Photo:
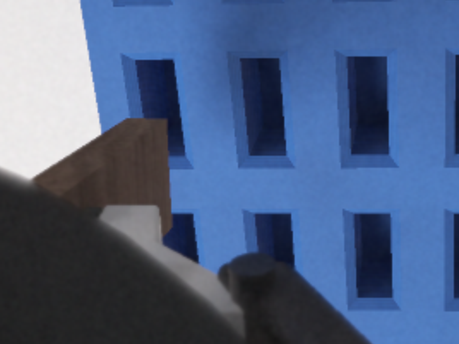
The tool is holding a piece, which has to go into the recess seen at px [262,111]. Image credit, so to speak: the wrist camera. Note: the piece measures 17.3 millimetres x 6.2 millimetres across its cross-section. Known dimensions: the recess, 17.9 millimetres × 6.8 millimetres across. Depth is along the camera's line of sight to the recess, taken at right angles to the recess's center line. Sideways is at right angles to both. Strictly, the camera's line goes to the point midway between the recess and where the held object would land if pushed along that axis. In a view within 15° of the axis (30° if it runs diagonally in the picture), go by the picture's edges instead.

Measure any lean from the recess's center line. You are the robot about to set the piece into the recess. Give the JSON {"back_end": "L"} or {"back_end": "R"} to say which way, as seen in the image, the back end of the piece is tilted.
{"back_end": "L"}
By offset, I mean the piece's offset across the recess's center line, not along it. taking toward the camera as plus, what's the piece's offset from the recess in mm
-10.7 mm
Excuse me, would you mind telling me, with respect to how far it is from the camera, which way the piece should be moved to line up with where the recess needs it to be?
Nearer the camera
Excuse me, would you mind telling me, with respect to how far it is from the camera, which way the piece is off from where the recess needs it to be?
Too far from the camera
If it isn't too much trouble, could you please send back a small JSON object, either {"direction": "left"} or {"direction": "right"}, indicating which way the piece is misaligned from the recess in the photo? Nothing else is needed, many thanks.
{"direction": "left"}
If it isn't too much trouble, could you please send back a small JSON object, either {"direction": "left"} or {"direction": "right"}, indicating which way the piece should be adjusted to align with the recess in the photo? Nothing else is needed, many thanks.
{"direction": "right"}
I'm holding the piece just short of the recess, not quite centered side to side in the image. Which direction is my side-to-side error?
Leftward.
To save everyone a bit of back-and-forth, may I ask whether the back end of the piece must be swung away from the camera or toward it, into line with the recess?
Away
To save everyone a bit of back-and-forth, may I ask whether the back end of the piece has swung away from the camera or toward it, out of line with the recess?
Toward
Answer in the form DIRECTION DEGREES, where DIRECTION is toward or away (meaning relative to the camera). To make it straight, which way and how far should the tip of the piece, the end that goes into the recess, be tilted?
toward 5
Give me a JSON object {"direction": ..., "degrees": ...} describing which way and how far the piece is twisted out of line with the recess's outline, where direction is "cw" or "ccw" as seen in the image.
{"direction": "cw", "degrees": 2}
